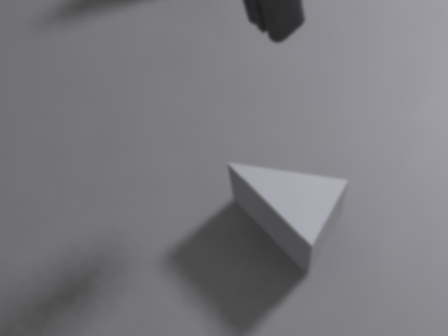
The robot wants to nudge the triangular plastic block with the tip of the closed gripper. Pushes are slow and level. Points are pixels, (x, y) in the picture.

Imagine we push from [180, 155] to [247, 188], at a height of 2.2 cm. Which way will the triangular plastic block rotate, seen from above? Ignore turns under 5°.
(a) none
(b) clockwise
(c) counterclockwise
a
